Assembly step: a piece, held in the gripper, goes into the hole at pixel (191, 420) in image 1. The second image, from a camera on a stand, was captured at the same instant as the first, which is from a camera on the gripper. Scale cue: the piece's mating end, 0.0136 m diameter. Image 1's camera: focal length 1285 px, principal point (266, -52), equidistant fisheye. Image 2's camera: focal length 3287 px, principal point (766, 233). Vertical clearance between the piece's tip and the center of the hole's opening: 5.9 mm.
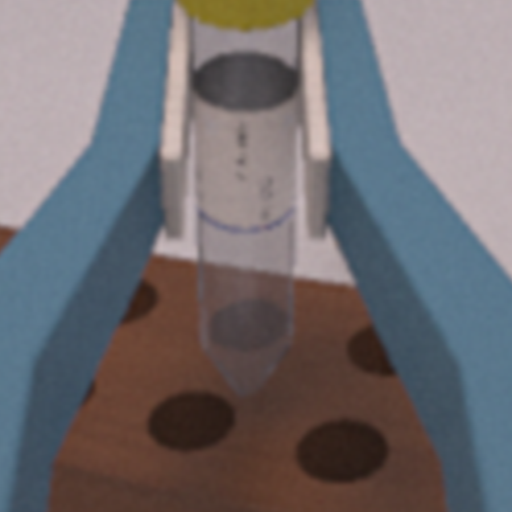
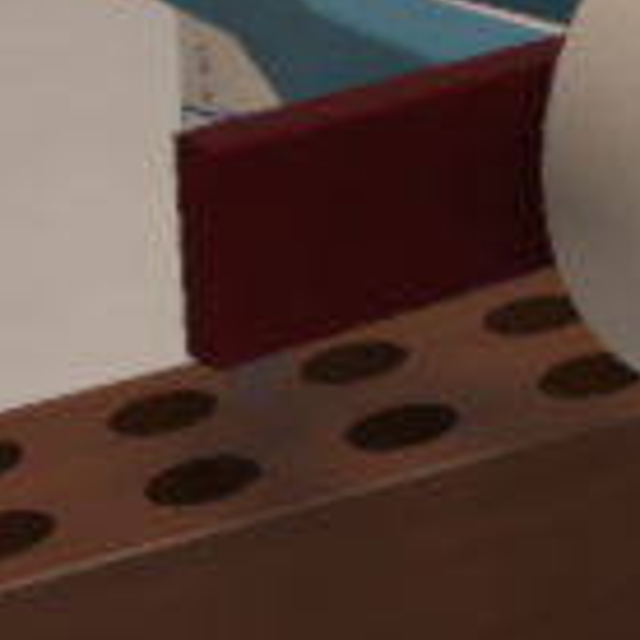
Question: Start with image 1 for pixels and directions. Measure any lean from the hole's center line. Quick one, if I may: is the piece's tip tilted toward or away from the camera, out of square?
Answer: Away
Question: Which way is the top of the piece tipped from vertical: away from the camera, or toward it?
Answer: toward
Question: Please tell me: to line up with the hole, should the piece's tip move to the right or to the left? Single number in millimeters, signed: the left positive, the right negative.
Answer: 9.3
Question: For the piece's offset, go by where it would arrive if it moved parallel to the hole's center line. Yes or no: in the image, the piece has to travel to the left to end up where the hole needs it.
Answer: Yes
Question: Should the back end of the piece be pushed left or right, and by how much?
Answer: Left, 4.6°
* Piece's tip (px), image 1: (246, 388)
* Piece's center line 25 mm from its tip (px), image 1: (246, 275)
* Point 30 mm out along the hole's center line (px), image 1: (165, 273)
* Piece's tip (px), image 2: (255, 407)
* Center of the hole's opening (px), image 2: (202, 480)
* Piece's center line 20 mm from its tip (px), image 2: (247, 254)
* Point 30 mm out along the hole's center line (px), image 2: (152, 249)
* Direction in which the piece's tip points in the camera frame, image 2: [-0.01, 0.93, 0.36]
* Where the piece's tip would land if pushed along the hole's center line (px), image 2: (264, 451)
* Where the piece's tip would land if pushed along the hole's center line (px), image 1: (250, 415)
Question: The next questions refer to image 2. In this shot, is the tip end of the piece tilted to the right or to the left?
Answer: It's tilted to the left.
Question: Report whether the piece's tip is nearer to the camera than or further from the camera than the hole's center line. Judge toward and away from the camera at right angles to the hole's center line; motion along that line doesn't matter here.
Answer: Further
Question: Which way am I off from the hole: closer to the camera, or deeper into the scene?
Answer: Deeper into the scene.
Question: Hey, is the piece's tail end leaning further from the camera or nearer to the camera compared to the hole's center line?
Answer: Nearer
